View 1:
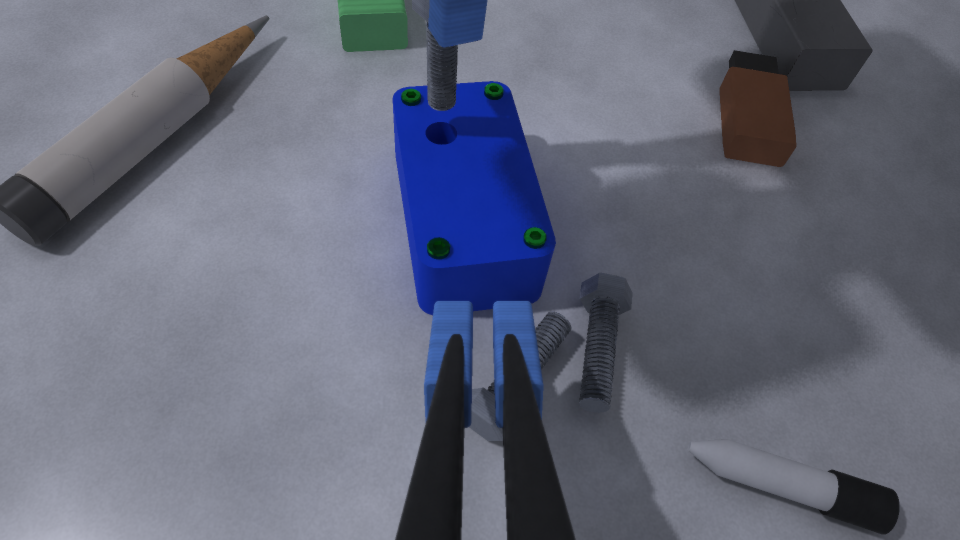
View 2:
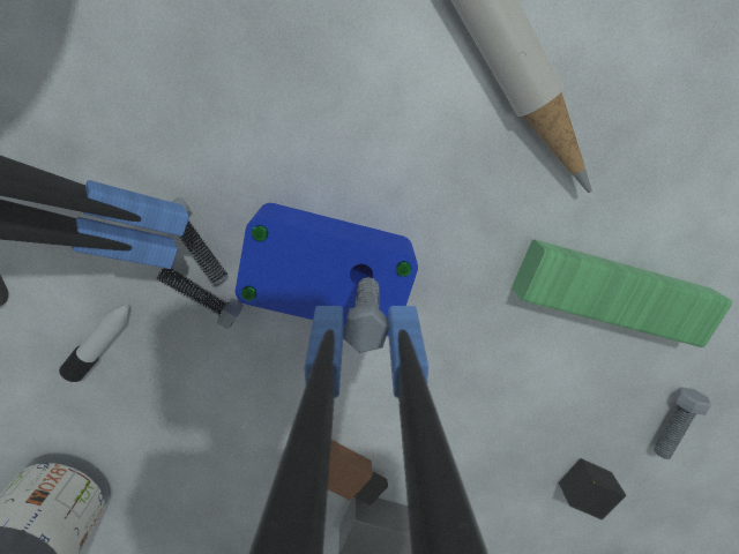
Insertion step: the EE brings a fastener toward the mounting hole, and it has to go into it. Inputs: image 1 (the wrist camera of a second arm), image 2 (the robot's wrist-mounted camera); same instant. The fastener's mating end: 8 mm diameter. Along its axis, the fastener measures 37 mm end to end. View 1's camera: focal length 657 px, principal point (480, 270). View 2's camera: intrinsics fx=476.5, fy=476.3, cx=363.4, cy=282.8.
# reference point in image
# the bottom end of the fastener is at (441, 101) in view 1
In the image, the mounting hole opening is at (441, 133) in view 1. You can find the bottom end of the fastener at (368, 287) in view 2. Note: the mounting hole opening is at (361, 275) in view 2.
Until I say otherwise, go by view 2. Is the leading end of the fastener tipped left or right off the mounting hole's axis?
right
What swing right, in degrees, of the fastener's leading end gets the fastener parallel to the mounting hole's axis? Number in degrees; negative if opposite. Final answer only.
-2
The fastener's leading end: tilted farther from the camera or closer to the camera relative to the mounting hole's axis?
farther
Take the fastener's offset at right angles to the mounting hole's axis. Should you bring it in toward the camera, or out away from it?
In toward the camera
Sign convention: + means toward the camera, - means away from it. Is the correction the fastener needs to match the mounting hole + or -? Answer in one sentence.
The correction is +.
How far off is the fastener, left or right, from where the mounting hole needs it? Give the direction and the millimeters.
2.6 mm right
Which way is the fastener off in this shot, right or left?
It's off to the right.
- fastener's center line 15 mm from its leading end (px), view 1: (442, 58)
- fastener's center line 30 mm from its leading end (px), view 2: (366, 323)
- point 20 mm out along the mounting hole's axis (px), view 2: (361, 297)
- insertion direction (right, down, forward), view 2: [0.00, -0.39, 0.92]
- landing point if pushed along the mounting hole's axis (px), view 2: (368, 277)
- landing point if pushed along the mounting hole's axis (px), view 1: (441, 126)
